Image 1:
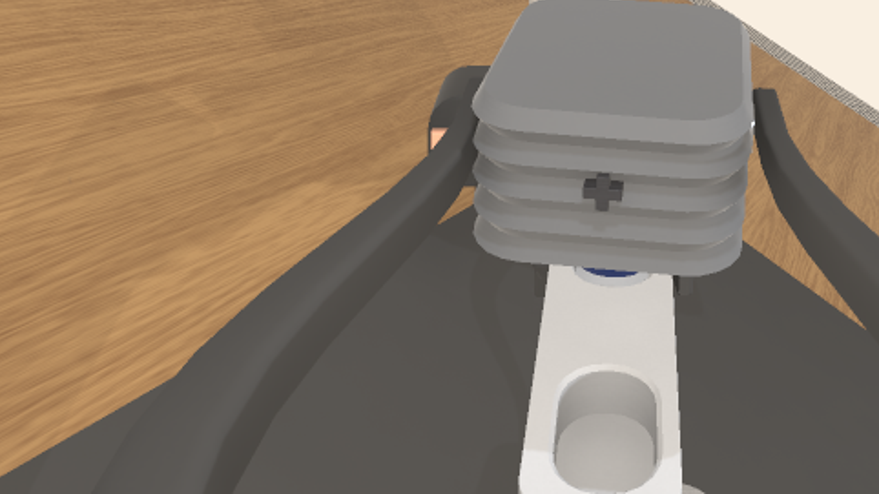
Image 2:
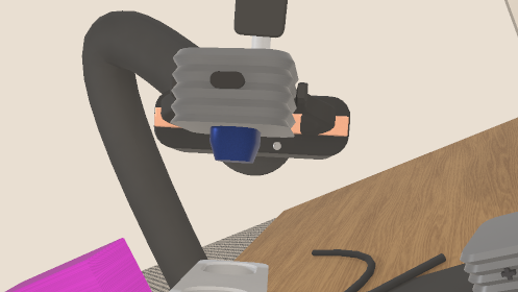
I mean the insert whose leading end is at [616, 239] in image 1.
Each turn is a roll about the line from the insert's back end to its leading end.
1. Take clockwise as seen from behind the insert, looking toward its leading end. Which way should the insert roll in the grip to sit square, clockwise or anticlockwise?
anticlockwise
